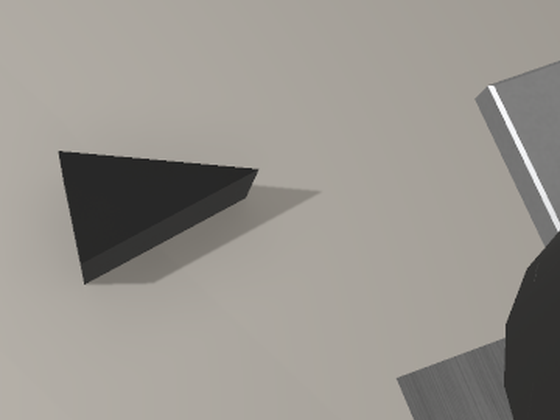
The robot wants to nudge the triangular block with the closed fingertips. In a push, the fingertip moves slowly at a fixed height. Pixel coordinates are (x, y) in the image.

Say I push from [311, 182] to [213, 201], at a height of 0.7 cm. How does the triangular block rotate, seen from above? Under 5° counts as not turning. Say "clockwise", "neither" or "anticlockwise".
neither
